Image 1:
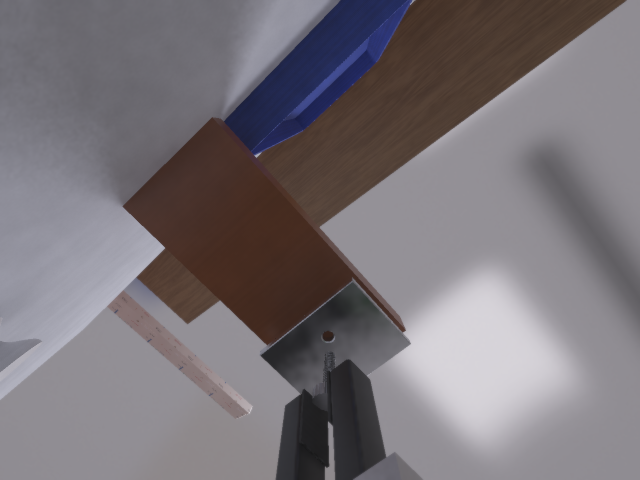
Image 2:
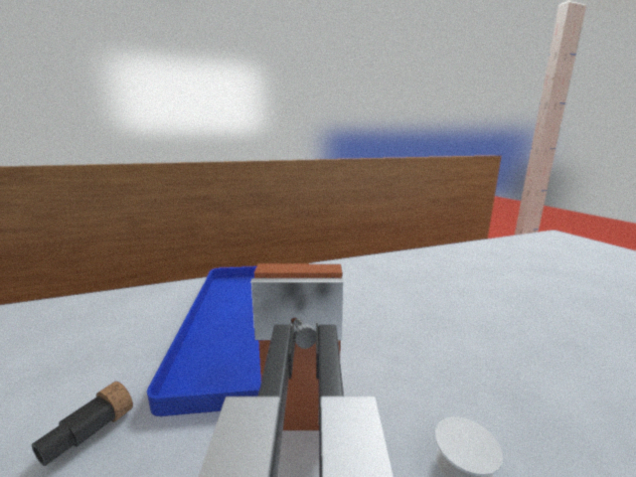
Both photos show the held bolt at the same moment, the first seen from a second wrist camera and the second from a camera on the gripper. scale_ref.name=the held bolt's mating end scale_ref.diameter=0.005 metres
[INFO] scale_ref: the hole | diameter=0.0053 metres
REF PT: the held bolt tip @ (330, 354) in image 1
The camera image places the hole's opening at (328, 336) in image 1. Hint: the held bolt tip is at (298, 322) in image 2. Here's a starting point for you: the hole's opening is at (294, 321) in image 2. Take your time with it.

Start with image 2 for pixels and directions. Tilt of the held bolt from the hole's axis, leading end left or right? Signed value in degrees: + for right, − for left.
-14
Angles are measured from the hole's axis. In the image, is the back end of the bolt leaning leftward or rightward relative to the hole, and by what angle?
Rightward, 14°
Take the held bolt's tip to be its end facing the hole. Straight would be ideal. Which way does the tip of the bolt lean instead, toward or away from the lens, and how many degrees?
Away from the lens, 12°
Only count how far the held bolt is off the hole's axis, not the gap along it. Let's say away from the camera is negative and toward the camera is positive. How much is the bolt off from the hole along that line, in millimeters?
+4.4 mm
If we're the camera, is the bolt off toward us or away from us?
toward us
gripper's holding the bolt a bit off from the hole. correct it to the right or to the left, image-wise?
to the left
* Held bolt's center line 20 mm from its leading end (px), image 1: (327, 396)
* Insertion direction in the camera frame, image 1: [0.00, -0.28, 0.96]
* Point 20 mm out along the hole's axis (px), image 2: (292, 342)
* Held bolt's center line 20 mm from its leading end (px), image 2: (305, 336)
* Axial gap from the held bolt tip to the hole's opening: 6.6 mm
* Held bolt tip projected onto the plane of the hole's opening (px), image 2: (298, 316)
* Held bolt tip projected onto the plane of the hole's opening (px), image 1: (329, 346)
